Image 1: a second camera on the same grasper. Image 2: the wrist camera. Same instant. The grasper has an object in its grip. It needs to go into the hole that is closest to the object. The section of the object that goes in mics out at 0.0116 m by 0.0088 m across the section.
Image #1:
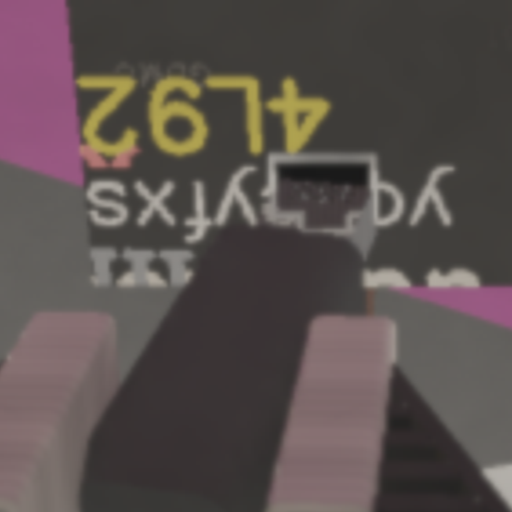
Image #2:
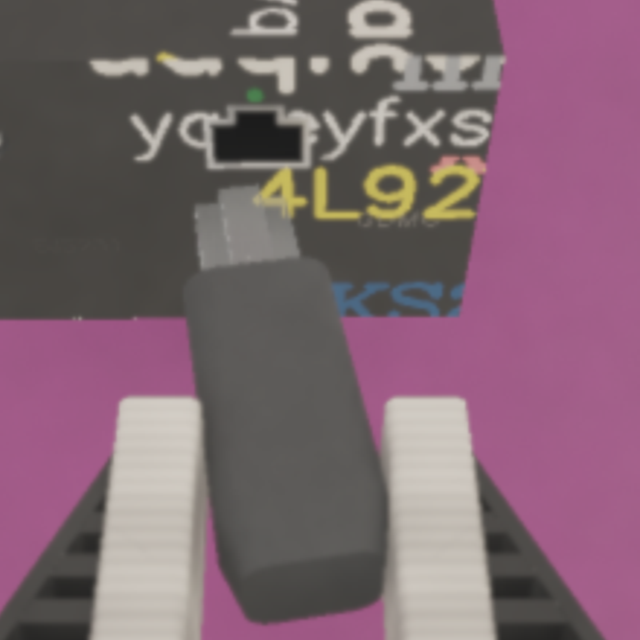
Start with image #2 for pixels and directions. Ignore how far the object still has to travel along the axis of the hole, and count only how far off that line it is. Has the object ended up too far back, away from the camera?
Yes
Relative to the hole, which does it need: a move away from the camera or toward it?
toward
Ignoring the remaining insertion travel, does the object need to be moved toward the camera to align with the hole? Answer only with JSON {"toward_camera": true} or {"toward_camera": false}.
{"toward_camera": true}
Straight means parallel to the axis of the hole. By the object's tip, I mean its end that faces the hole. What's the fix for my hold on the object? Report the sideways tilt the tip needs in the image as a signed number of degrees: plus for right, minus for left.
9°
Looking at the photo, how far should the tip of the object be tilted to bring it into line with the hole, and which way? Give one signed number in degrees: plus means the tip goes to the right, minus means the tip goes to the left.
9°
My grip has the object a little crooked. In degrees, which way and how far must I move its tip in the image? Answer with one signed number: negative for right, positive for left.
-9°
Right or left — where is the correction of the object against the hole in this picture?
Right
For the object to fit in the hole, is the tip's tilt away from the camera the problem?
Yes
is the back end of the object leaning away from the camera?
no
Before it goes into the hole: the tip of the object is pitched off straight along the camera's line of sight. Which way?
Away from the lens
